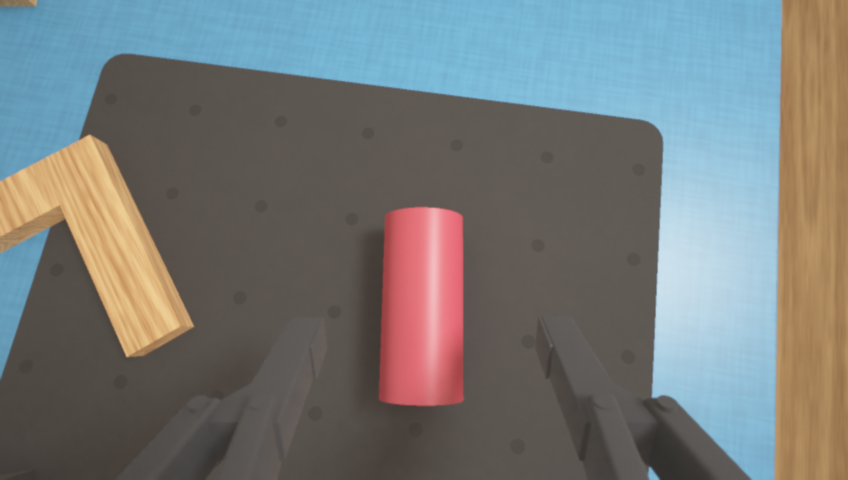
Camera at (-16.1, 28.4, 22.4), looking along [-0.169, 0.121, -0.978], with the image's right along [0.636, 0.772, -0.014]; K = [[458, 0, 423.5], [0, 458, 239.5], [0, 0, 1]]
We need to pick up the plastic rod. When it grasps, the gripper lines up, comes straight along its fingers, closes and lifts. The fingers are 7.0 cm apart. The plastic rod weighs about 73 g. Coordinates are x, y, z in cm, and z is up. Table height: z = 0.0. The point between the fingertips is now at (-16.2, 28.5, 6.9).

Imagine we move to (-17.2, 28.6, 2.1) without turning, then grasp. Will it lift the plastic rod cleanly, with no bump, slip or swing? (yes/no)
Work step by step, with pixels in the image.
Open fingertips: (336, 313) and (496, 312)
Their height above the table: 2.1 cm
Way in: clear.
The fingers overlap it by 2.2 cm from their tips.
Width at the pads: 3.5 cm
Once gripped, the pads press on it about 5° from head-on.
Weight: about 73 g
Center of mass: (422, 305)
The pads can hold that.
Answer: yes

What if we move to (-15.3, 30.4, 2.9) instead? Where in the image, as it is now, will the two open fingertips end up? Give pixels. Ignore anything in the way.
(395, 319) and (562, 319)

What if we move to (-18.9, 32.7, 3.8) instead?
(382, 218) and (549, 217)

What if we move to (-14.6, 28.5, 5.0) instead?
(362, 366) and (553, 366)

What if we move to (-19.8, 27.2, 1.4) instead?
(282, 290) and (434, 290)

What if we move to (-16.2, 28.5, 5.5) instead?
(334, 333) and (527, 332)

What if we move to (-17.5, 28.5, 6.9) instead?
(301, 301) and (508, 300)

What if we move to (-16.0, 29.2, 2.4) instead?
(363, 326) and (526, 326)

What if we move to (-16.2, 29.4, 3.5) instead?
(361, 319) and (533, 319)
